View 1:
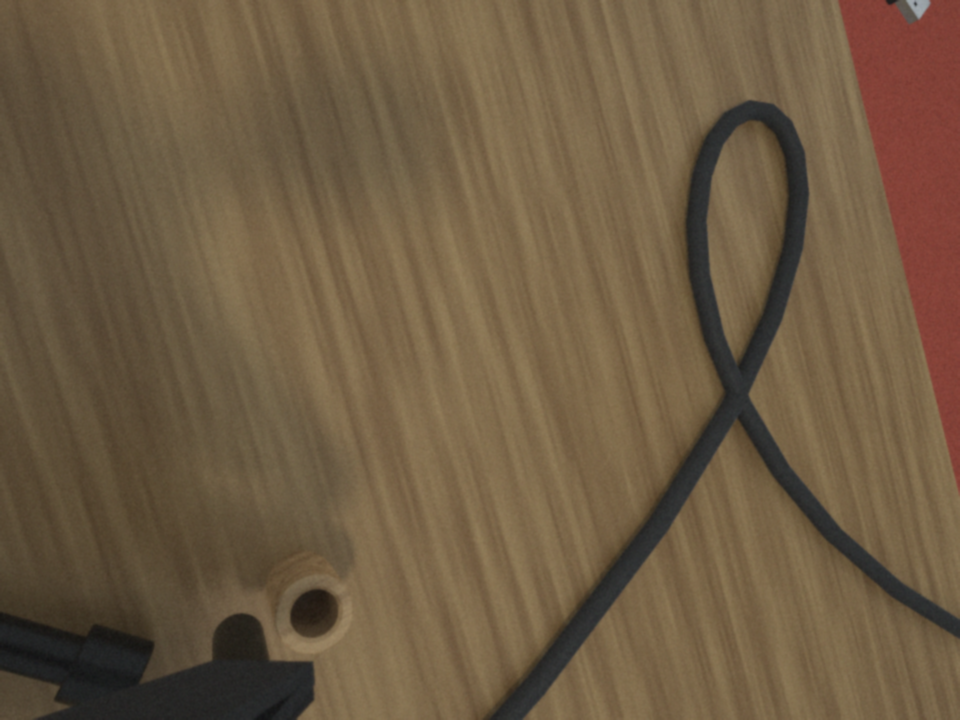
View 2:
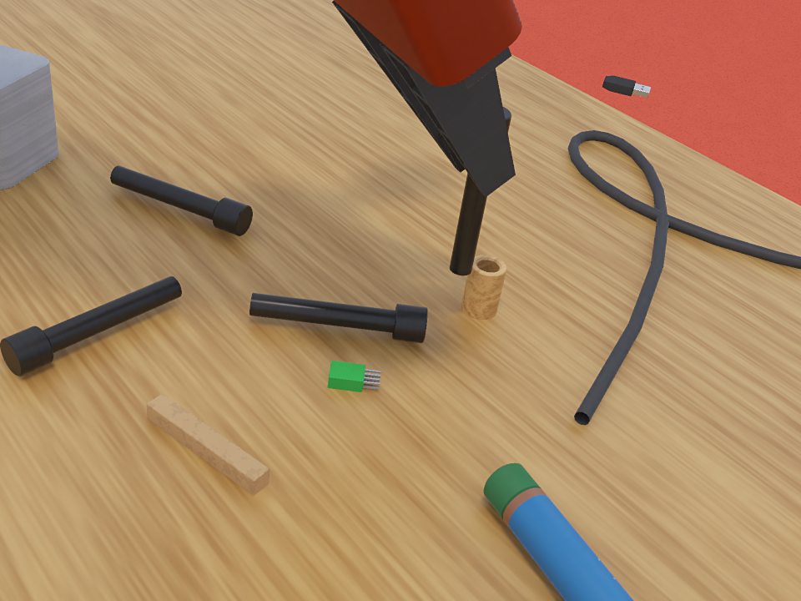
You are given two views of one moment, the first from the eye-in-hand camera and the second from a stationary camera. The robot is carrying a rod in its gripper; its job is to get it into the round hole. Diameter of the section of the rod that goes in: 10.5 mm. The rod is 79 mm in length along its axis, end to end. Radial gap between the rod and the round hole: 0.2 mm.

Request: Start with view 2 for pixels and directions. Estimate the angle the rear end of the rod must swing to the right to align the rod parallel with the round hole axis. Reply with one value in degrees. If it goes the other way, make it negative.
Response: 0

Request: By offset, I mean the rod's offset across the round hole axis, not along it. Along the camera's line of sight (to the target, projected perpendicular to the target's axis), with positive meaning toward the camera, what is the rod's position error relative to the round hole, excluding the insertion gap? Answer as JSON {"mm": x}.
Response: {"mm": 11.0}

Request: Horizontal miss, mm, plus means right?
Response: -12.4 mm

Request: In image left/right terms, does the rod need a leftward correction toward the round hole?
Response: No
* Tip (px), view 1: (238, 638)
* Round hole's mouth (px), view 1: (315, 614)
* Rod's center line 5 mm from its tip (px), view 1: (239, 646)
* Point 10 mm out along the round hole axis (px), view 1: (322, 628)
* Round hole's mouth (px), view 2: (488, 264)
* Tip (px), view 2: (460, 269)
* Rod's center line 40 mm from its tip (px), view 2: (475, 194)
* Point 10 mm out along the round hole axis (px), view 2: (492, 247)
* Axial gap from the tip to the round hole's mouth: 1.7 mm
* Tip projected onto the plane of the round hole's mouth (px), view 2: (459, 272)
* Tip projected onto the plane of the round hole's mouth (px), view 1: (238, 635)

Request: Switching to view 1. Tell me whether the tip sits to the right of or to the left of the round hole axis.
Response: Left

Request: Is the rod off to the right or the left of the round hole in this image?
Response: The left
